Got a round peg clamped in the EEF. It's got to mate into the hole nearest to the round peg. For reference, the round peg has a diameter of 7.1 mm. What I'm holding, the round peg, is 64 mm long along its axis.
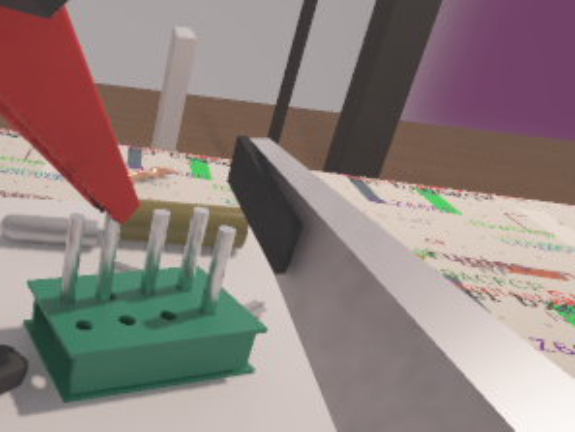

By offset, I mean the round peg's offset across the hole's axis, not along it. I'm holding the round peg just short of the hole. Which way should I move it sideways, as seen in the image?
Right.
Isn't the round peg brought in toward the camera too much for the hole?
Yes
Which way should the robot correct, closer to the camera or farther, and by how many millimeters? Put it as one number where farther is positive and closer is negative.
+4.8 mm
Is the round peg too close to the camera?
Yes.
